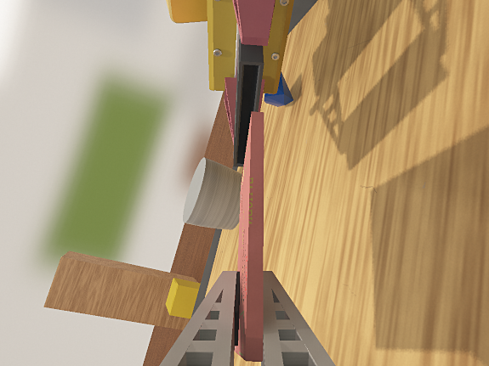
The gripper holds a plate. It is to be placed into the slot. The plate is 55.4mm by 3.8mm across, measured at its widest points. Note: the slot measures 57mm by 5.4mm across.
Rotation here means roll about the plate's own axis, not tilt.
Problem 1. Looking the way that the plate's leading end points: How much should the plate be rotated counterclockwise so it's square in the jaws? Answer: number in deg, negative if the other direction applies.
4

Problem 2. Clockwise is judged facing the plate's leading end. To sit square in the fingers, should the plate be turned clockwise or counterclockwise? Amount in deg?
4° clockwise
